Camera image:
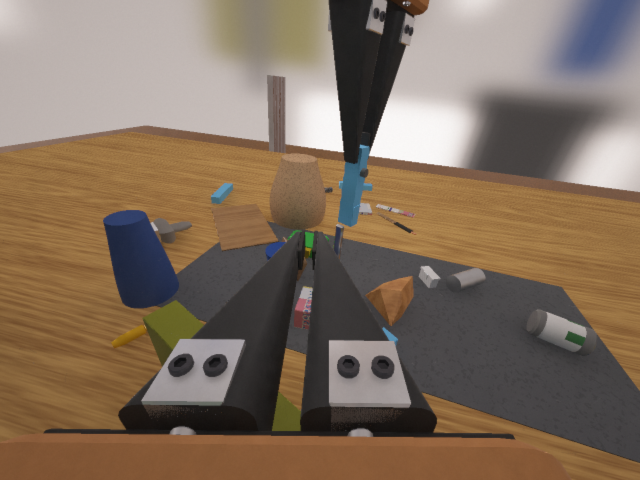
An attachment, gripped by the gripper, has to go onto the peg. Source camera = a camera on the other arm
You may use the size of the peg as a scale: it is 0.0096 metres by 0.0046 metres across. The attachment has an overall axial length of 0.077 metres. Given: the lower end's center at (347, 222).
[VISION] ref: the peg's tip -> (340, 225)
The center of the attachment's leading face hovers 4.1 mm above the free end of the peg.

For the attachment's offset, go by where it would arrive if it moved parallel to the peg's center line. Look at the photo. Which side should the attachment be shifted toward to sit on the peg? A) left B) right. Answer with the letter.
A

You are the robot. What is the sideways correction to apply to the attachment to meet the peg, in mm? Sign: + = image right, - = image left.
-6.8 mm

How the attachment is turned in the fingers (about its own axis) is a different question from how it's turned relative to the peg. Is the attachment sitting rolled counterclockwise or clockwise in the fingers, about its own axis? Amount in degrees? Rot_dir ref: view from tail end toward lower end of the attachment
Hard to tell from this view: probably between 10° clockwise and 19° counterclockwise. I'd look again from closer, or from another side.

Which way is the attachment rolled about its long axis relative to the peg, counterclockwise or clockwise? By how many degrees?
Unclear from this view: somewhere between 26° clockwise and 3° counterclockwise. A closer look or another angle would help.

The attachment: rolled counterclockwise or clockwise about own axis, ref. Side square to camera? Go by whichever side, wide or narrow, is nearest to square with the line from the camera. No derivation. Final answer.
Clockwise
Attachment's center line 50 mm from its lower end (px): (354, 175)
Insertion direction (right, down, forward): [-0.09, 0.85, 0.52]
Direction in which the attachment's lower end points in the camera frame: [-0.09, 0.85, 0.52]
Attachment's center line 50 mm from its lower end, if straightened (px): (354, 175)
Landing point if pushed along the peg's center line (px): (346, 226)
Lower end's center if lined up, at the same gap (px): (340, 221)
